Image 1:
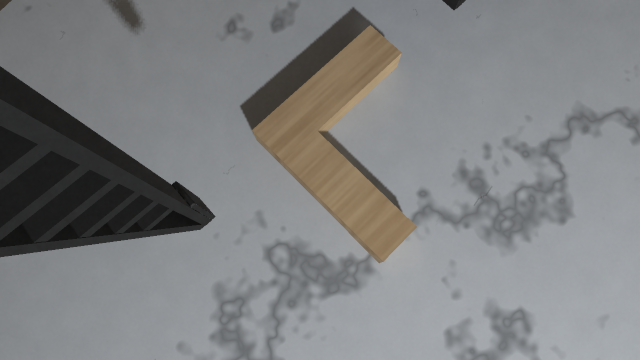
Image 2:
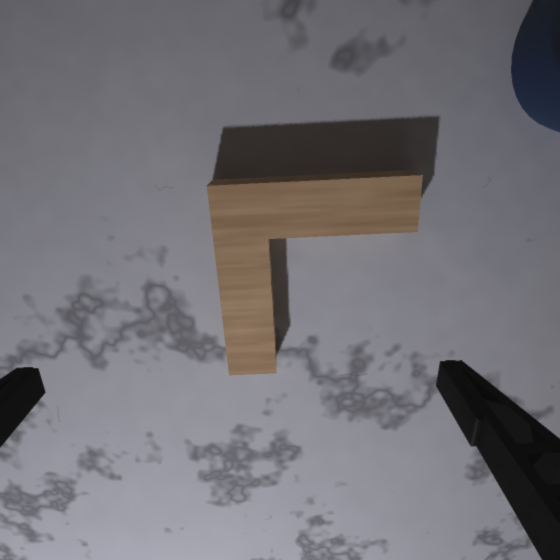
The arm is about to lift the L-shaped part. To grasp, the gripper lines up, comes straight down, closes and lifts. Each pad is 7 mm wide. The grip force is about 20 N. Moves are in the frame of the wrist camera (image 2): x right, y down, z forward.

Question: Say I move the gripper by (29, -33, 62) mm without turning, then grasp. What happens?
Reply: It's held firmly, and lifts cleanly.

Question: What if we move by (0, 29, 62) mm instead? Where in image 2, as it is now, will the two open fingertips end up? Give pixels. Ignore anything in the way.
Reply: (135, 415) and (375, 411)

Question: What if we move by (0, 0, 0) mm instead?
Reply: (43, 379) and (437, 373)

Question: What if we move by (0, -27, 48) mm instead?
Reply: (121, 270) and (384, 266)
